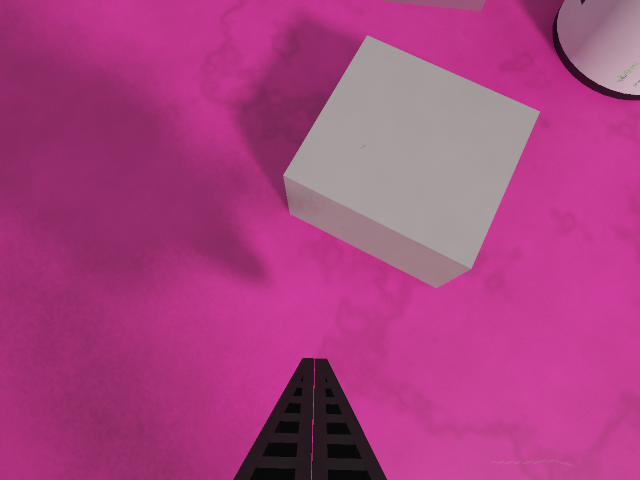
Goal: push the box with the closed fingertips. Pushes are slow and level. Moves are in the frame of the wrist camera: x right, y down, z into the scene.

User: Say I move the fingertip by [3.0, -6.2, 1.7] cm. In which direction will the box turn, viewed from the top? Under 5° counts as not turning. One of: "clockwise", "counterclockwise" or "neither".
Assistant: neither

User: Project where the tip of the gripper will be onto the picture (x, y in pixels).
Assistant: [390, 196]

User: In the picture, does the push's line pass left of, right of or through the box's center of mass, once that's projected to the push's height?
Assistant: Through it
